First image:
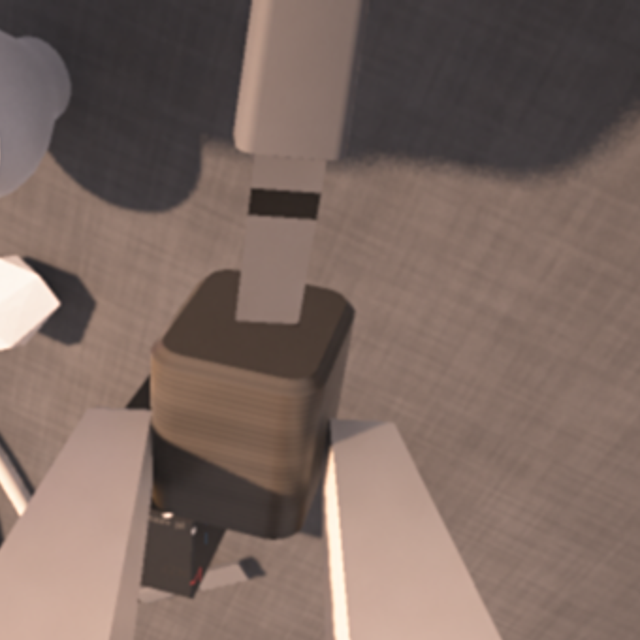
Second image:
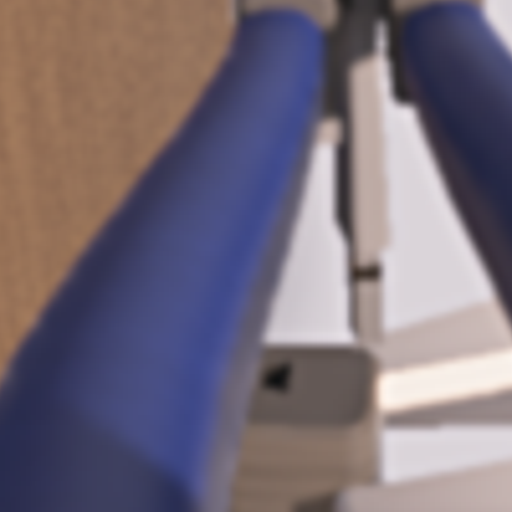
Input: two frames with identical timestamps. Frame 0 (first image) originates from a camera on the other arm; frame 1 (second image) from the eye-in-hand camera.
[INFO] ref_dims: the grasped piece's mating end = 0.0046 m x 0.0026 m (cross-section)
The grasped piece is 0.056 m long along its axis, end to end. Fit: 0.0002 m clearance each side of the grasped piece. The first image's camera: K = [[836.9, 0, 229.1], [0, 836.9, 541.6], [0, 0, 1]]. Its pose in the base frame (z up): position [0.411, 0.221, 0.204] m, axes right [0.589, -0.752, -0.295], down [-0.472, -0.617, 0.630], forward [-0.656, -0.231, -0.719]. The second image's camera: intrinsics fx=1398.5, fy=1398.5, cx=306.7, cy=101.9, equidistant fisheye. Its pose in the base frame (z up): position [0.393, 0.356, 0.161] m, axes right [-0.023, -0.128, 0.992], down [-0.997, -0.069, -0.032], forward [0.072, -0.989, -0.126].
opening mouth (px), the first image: [275, 311]
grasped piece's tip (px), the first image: [265, 313]
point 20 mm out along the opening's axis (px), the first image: [302, 51]
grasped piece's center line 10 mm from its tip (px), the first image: [284, 178]
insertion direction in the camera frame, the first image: [-0.06, 0.71, 0.70]
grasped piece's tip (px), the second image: [365, 334]
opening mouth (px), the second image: [276, 376]
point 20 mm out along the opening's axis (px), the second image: [262, 217]
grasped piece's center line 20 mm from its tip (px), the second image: [360, 163]
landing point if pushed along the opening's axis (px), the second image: [366, 370]
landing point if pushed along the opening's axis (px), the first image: [260, 369]

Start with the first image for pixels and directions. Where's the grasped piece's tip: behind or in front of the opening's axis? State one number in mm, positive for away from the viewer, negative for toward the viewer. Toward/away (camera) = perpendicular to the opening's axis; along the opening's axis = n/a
-9.3

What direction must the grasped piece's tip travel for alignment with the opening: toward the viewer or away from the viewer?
away

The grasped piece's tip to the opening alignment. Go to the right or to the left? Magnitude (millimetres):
0.8 mm right

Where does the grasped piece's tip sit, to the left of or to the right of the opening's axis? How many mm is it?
0.8 mm left

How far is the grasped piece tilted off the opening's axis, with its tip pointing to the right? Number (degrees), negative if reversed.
-2

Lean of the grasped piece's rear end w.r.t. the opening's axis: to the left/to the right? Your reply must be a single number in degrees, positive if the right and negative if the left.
2

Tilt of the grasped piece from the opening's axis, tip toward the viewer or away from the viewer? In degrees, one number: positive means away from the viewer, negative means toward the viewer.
1

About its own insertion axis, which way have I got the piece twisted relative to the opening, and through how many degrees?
Counterclockwise, through 21 degrees.

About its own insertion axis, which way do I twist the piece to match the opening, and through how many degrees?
Clockwise, through 21 degrees.
